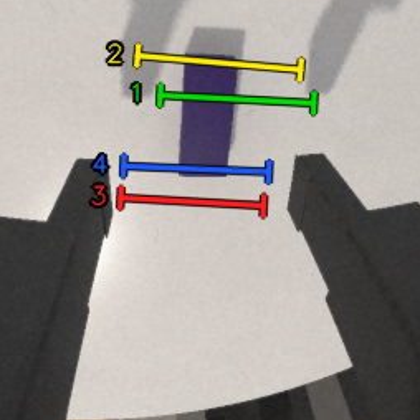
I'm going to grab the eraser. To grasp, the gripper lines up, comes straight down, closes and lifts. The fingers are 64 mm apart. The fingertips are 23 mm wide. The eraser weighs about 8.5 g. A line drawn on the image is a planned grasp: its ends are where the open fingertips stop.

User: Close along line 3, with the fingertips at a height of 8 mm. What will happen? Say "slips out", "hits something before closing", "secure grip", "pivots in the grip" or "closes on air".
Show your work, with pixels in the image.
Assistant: Open fingertips: (120, 197) and (263, 205)
Way in: clear.
Between the pads: nothing. They close 4 mm to the side of it.
Answer: closes on air
